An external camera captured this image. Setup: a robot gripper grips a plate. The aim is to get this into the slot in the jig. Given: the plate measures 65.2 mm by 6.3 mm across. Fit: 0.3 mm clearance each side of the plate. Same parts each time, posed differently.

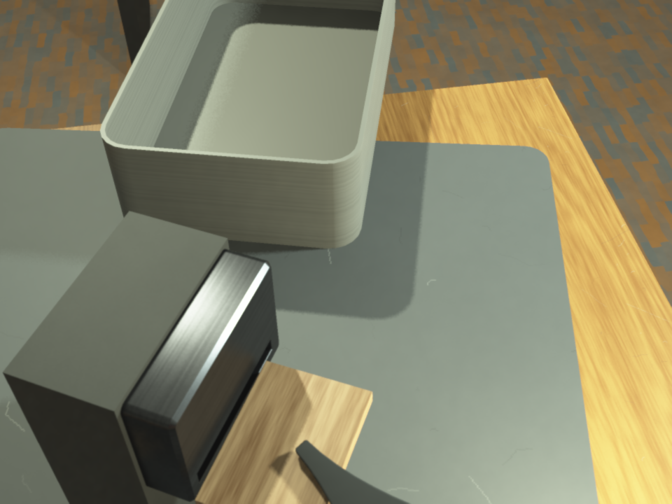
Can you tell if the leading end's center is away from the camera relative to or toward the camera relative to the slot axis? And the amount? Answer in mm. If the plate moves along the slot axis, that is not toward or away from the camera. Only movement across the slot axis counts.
5.2 mm toward

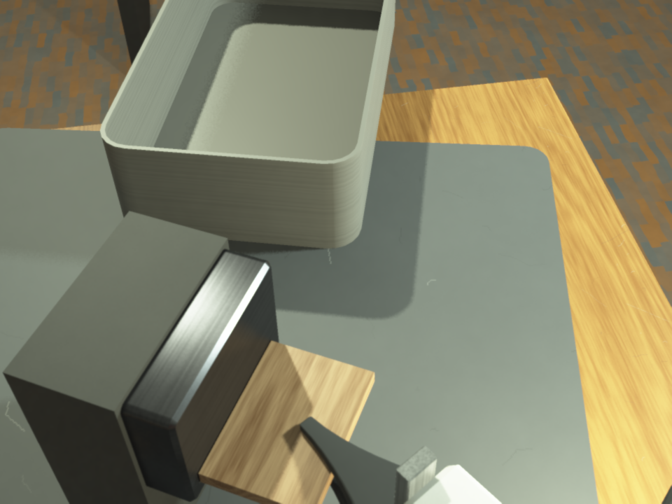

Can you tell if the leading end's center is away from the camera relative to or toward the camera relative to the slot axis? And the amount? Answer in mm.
0.0 mm

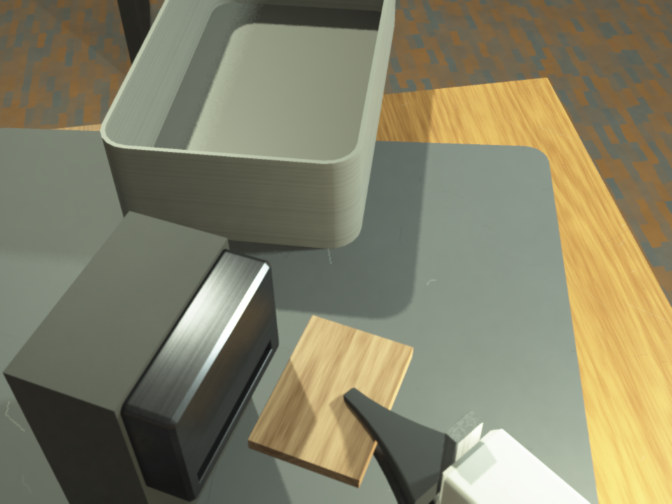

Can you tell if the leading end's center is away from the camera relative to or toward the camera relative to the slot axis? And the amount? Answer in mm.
12.9 mm away

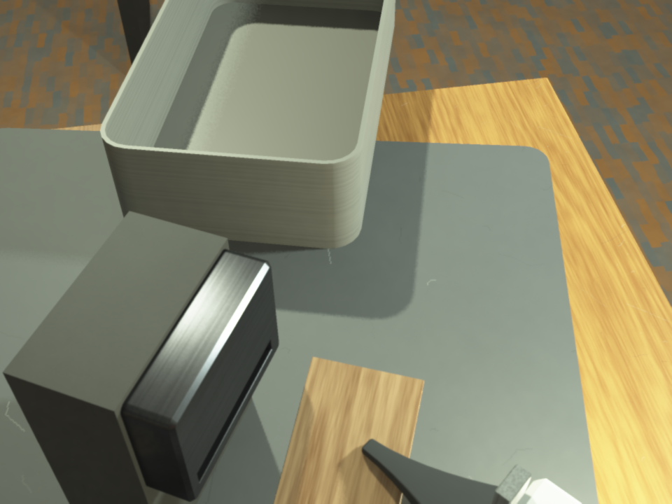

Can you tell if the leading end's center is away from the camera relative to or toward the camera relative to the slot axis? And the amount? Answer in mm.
1.6 mm away

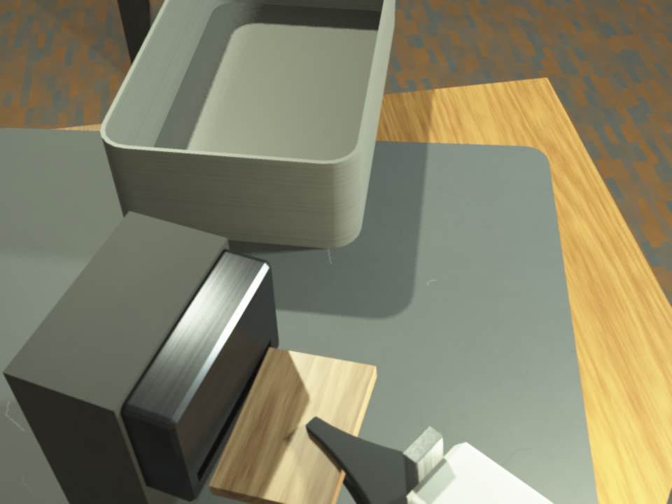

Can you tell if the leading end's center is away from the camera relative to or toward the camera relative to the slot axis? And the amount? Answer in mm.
1.7 mm toward
